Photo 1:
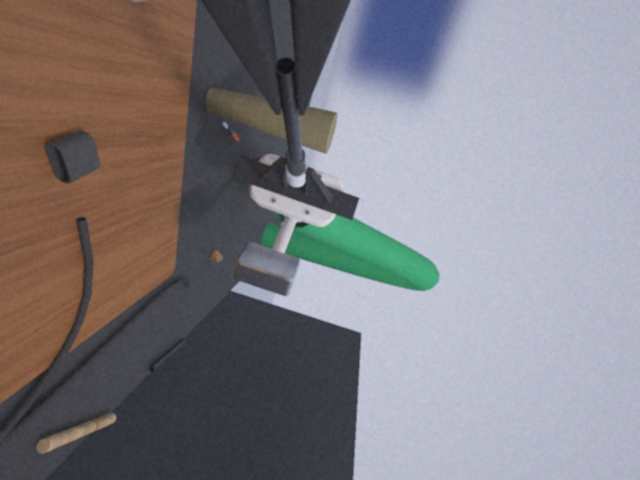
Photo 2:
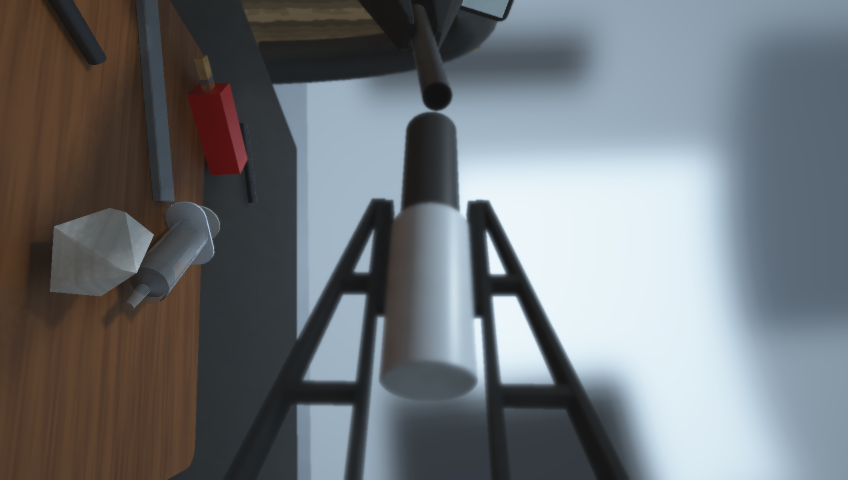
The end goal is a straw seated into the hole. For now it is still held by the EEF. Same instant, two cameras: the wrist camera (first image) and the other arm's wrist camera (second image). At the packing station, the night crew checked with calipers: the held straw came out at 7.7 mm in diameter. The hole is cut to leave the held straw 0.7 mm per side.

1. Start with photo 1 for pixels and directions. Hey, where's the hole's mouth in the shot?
(295, 155)

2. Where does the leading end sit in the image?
(295, 156)

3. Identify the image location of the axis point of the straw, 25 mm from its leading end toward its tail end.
(293, 133)

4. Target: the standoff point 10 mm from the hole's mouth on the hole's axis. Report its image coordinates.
(295, 150)

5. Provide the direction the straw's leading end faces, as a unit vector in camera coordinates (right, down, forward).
[-0.02, 0.21, 0.98]

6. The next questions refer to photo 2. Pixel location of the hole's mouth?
(431, 132)

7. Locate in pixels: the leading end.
(437, 96)

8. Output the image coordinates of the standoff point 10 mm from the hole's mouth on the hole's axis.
(431, 108)

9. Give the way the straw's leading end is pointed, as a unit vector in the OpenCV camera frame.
[0.08, 0.66, -0.75]

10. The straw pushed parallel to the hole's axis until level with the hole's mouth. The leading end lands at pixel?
(437, 120)

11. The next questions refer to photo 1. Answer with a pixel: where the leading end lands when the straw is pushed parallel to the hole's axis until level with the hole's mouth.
(296, 161)

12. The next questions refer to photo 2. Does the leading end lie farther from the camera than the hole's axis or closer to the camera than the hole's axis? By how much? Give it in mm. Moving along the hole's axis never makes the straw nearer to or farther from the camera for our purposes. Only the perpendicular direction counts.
3.3 mm closer

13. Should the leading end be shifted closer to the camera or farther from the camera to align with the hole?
Farther

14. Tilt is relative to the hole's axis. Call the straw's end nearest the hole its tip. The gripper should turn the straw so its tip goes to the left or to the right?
So the tip goes to the left.

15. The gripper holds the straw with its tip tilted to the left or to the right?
The tip is tilted to the right.

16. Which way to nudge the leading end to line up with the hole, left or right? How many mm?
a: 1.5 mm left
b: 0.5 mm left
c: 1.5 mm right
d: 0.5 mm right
a

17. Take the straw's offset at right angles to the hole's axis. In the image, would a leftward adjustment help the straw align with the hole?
Yes

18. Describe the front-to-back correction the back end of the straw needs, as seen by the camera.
Leaning toward the camera

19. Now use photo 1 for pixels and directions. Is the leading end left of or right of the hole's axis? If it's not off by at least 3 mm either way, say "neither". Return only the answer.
neither

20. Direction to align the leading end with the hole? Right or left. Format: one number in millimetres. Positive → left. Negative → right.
+0.1

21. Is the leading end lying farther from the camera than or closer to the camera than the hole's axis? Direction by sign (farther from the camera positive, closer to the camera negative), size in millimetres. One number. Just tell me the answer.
-3.6
